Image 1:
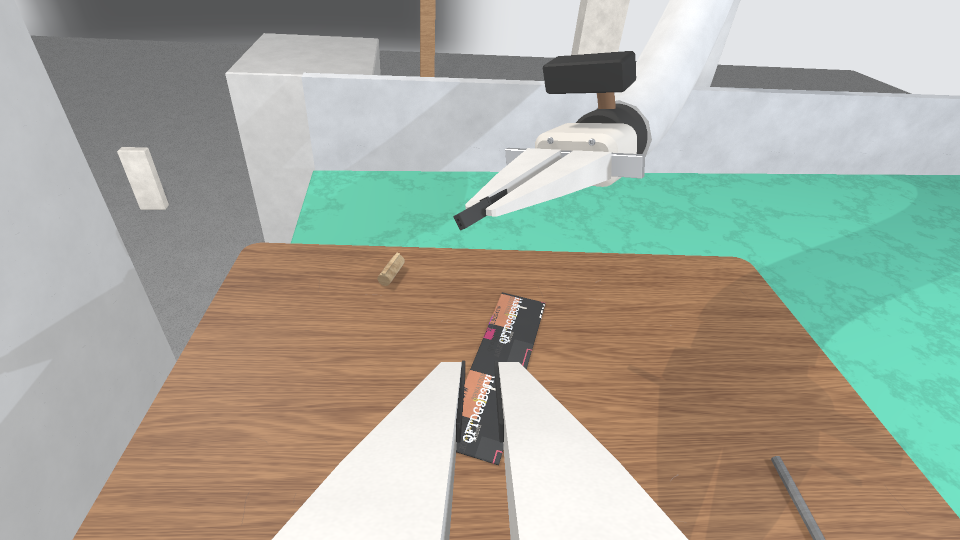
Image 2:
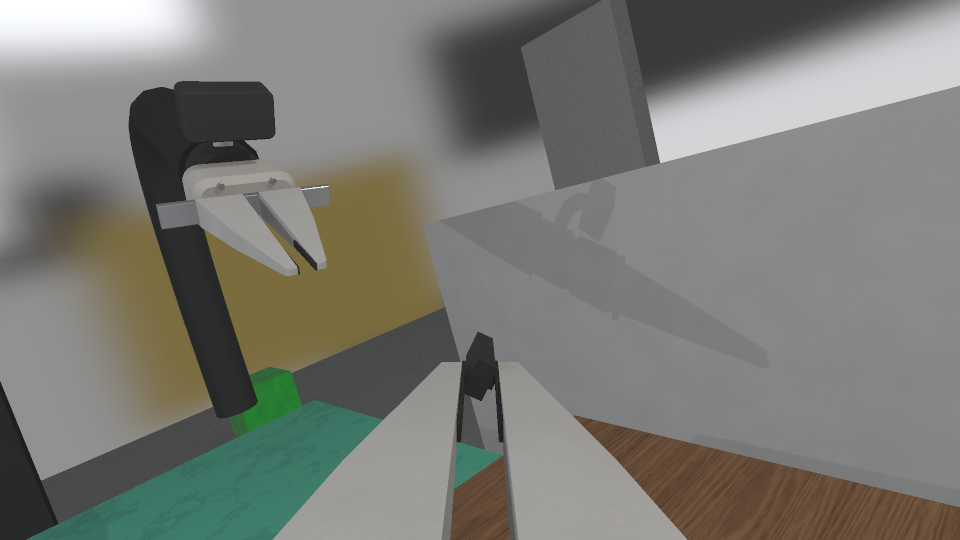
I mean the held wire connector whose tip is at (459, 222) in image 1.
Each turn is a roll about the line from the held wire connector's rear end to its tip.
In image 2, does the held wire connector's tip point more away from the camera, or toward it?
Away
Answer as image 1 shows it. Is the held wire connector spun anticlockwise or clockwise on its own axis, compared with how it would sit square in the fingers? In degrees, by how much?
Anticlockwise, 25.2 deg
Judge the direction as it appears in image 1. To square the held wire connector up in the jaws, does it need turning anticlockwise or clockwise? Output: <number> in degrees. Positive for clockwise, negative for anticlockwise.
25.2
